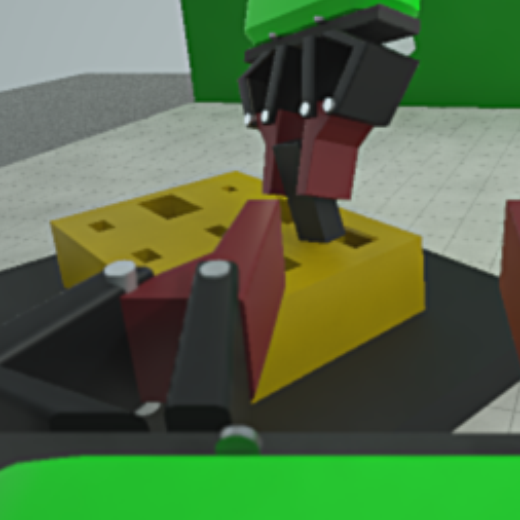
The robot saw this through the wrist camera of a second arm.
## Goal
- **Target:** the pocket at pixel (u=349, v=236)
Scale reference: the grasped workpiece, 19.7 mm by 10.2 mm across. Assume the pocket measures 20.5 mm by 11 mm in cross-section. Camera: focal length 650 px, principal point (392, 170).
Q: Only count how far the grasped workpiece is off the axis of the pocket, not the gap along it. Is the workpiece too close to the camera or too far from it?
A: Too close
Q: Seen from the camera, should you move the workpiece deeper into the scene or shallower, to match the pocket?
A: Deeper
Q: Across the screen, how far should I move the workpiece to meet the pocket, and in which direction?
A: 11.3 mm to the right
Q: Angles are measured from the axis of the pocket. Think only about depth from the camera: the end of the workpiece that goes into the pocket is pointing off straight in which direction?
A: Toward the camera
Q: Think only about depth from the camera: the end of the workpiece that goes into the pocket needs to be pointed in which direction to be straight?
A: Away from the camera
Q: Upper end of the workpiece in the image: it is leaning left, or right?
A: left
